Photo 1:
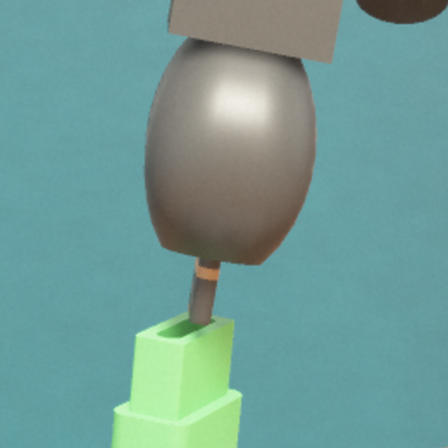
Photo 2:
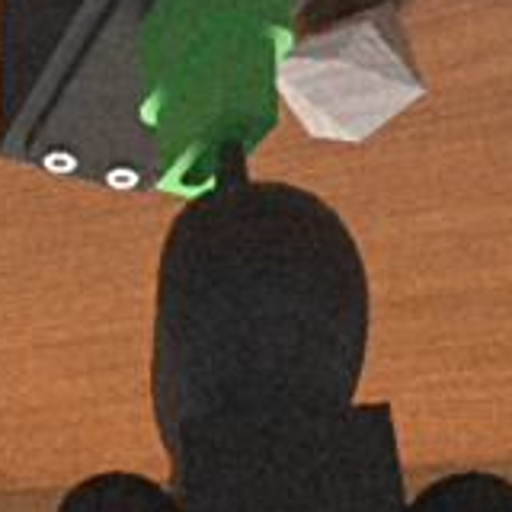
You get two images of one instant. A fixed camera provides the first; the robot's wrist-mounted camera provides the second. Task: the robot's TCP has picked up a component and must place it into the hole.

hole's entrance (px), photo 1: (186, 327)
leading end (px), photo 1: (198, 316)
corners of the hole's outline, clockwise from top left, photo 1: (152, 335), (194, 315), (219, 320), (177, 340)
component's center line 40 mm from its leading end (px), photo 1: (249, 26)
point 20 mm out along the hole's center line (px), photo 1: (199, 184)
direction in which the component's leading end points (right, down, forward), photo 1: [-0.19, 0.96, 0.20]
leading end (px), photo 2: (226, 175)
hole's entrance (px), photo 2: (214, 156)
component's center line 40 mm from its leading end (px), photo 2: (267, 480)
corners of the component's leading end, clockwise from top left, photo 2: (220, 140), (244, 139), (232, 207), (210, 208)
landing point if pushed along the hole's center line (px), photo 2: (226, 161)
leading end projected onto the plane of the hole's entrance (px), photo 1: (197, 330)
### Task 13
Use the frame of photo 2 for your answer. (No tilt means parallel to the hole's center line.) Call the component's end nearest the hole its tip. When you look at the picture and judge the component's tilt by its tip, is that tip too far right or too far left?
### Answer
The tip is too far left.
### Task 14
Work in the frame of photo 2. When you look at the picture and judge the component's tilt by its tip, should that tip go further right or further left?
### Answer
The tip should go further right.
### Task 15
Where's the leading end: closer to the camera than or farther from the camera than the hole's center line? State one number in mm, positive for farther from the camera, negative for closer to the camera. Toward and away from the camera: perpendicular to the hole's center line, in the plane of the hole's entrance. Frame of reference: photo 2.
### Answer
1
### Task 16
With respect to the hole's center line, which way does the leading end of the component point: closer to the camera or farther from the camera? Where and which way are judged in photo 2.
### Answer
farther
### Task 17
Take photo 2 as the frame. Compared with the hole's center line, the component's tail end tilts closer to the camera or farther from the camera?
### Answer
closer
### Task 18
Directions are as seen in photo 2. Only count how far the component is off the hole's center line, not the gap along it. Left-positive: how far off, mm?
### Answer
-1 mm
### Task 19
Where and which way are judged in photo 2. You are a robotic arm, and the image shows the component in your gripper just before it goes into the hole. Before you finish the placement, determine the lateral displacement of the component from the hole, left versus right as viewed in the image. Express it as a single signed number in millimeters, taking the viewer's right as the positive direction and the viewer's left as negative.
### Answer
+1 mm
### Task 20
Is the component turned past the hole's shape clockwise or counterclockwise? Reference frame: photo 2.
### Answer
counterclockwise
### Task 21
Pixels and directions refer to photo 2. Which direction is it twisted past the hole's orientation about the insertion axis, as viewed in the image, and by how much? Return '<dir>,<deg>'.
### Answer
counterclockwise,24
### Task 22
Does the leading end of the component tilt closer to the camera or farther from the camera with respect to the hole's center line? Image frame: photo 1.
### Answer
closer
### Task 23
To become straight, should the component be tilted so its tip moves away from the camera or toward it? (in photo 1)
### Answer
It should be tilted so its tip moves away from the camera.
